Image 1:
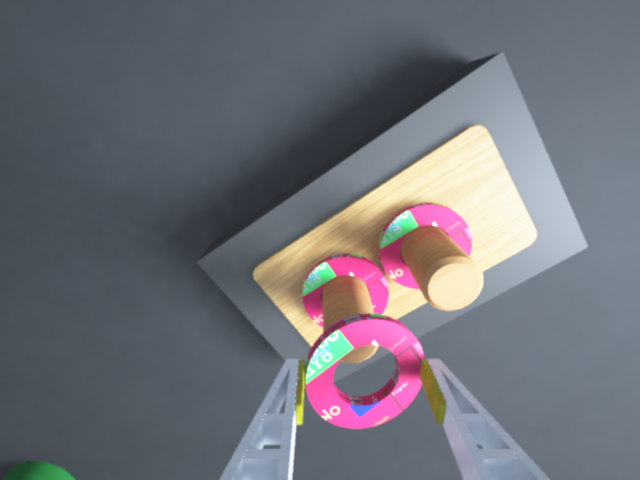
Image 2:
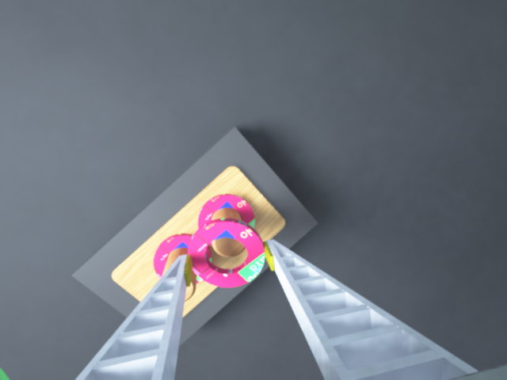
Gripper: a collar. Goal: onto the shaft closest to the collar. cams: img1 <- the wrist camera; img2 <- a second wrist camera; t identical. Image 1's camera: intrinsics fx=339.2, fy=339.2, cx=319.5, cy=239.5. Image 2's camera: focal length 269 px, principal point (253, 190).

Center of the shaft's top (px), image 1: (351, 343)

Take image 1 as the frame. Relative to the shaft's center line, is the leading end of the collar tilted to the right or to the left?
Left
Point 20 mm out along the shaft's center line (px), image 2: (232, 255)
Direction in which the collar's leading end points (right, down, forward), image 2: [0.00, -0.35, 0.94]
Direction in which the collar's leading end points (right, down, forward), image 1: [-0.17, -0.24, 0.96]
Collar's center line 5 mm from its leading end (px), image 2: (226, 256)
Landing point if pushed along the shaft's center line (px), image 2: (225, 242)
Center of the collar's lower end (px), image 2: (227, 251)
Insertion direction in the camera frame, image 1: [0.00, -0.36, 0.93]
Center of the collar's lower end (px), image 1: (362, 367)
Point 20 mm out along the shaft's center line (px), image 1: (356, 378)

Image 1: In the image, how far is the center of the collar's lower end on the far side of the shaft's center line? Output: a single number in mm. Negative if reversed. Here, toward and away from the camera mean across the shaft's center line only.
+0.8

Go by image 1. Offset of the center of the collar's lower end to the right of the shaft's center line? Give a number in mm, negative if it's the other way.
+2.9
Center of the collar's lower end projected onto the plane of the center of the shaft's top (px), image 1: (359, 343)

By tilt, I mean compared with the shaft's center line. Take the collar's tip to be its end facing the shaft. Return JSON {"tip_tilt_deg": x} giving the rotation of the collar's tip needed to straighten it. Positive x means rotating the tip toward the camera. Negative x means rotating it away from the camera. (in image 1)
{"tip_tilt_deg": 5}

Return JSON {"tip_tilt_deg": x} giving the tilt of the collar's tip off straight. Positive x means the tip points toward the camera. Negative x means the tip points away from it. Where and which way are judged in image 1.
{"tip_tilt_deg": -5}
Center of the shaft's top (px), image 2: (230, 241)
